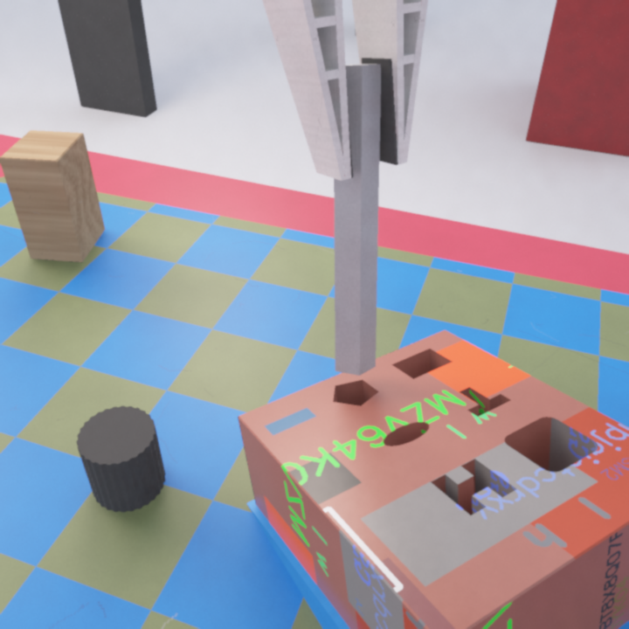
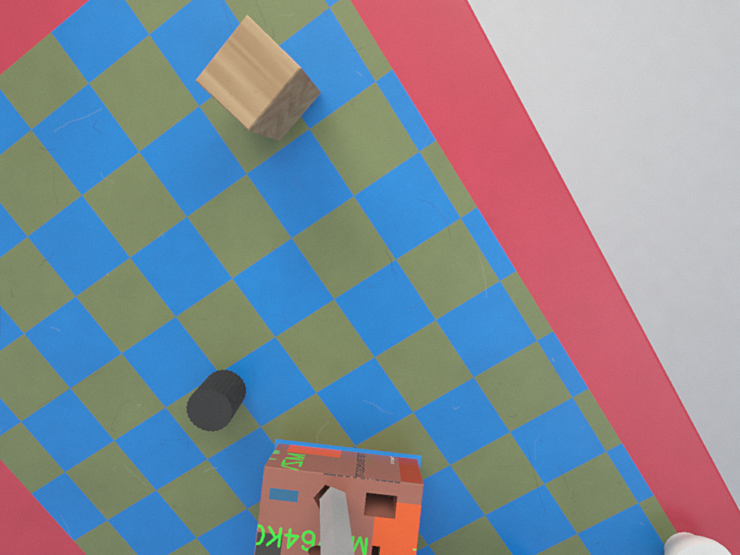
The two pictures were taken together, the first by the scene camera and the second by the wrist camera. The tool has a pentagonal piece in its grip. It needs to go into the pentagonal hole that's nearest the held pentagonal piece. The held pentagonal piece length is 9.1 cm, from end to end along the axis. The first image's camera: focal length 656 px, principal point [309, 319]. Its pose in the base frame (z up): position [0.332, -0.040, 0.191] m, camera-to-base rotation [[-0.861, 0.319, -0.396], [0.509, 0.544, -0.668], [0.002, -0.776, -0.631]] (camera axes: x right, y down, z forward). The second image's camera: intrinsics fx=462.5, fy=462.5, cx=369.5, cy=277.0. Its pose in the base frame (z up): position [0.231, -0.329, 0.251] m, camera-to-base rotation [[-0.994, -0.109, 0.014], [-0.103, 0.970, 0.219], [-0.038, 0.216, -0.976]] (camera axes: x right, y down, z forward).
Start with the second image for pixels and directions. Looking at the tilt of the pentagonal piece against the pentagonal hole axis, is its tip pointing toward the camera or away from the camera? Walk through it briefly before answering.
If it were straight, the pentagonal piece would be seen about 25° from end-on
It's seen about 24° from end-on
Its back end leans 25 - 24 = 1° toward the camera, so its tip points away from the camera
Answer: Away
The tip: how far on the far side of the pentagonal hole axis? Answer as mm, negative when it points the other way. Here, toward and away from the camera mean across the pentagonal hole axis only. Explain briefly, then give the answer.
The second image: tip at [333, 500], pentagonal hole at [328, 499]
The first image: tip at [353, 366], pentagonal hole at [354, 392]
Let g be the gap along the axis, d the offset away from the second image's camera, and s the offset to the right in the second image
s ≈ 2.6 mm
In the second image it looks -0.3 mm out along the axis: 0.42 g + 0.91 d - 0.01 s = -0.3
In the first image it looks 8.5 mm out along the axis: 0.83 g - 0.5 d + 0.23 s = 8.5
Solving: g = 7.3 mm, d = -3.7 mm
Answer: -3.7
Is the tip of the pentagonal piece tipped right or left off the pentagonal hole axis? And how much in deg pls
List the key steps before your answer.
Tip at [333, 500]
30 mm back along its center line: [335, 530]
If it were straight, that would be at [327, 530]
The difference has a component of 8.3 px right
At about 2.25 px/mm, that's 8.3 / 2.25 = 3.7 mm
Its back end leans asin(3.7 / 30) = 7° that way, so its tip points left
Answer: 7° left
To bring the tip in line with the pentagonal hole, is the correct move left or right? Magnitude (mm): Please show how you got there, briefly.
Tip at [333, 500], pentagonal hole at [328, 499]
Gap along the axis ≈ 7.3 mm
Pushed straight in, it lands at [334, 493]
Its miss has a component of 4.9 px right
Scale that way ≈ 1.9 px/mm
Offset = 4.9 / 1.9 = 2.6 mm
Answer: 2.6 mm left
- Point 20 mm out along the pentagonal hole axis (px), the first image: [348, 338]
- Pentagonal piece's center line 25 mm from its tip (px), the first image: [354, 293]
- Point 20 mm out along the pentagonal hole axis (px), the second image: [324, 518]
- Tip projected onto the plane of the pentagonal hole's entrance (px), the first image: [355, 385]
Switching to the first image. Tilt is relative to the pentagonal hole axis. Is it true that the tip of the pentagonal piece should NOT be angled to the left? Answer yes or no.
yes
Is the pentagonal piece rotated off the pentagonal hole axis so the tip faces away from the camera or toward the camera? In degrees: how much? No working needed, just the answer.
5° toward
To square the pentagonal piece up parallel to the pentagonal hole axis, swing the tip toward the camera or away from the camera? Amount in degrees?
5° away
